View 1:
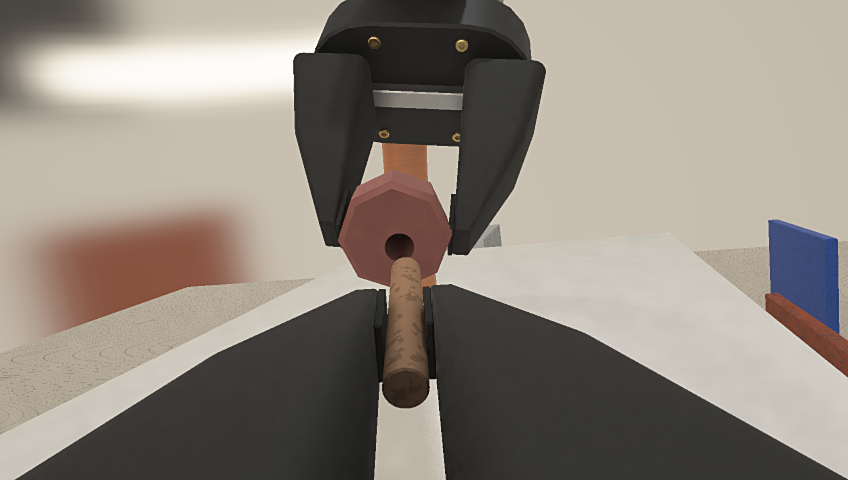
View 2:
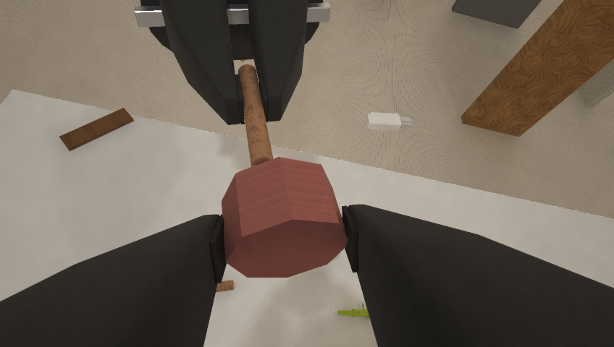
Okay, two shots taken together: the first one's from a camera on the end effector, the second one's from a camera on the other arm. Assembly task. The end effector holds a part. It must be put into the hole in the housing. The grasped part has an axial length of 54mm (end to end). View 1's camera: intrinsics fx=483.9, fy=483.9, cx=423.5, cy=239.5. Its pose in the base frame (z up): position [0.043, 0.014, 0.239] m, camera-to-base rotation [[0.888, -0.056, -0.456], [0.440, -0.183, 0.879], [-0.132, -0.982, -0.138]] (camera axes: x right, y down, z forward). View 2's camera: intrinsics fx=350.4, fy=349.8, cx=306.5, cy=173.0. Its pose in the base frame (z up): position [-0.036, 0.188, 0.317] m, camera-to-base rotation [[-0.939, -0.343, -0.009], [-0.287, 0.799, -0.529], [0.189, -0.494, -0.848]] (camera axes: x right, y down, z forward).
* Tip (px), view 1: (405, 270)
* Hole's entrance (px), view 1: (399, 247)
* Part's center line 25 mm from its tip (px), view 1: (405, 311)
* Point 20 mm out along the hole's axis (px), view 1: (398, 272)
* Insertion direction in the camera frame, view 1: [-0.04, -0.30, 0.95]
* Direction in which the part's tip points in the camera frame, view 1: [-0.04, -0.30, 0.95]
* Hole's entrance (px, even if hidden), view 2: (273, 194)
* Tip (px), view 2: (262, 165)
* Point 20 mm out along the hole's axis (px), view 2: (265, 148)
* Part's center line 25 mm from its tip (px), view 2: (254, 116)
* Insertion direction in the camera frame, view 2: [0.20, 0.77, -0.60]
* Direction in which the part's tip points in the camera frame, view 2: [0.20, 0.77, -0.60]
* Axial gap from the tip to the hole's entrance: 14 mm
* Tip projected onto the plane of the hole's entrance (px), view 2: (268, 198)
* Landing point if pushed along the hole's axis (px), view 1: (405, 253)

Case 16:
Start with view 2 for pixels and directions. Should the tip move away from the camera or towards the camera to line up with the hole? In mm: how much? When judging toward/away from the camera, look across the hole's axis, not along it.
2 mm towards

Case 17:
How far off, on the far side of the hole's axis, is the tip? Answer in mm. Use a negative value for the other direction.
2

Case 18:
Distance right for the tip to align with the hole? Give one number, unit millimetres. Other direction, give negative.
2

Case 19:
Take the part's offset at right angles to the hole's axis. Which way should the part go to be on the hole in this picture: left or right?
right
